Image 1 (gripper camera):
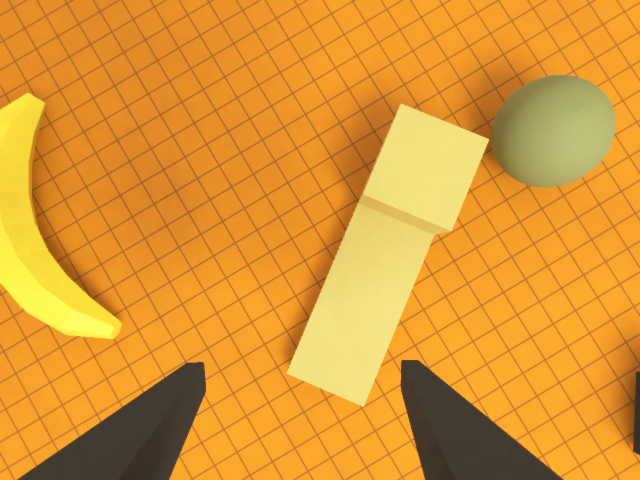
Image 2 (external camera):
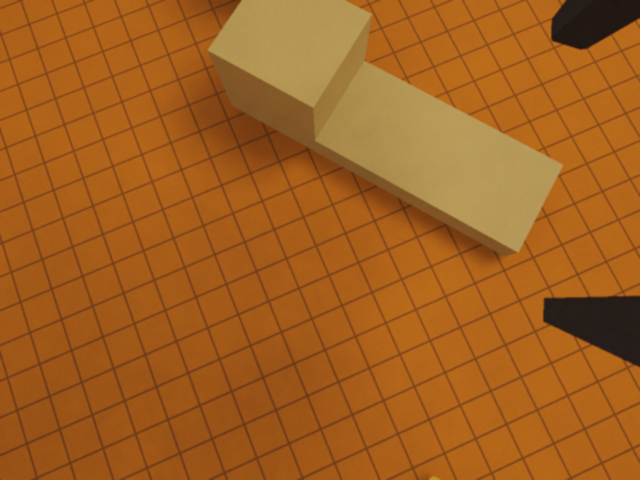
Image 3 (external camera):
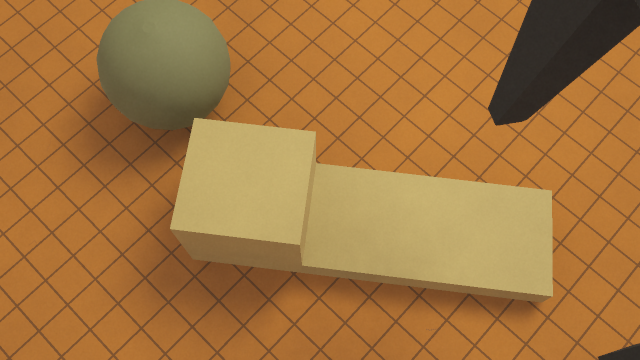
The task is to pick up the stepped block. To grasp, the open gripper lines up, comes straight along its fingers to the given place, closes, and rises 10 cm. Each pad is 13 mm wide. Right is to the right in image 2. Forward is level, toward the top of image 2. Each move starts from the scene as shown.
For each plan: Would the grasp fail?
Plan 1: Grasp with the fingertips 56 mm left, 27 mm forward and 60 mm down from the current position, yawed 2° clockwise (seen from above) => Yes.
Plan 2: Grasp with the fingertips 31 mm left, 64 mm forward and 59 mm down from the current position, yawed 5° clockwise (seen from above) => Yes.
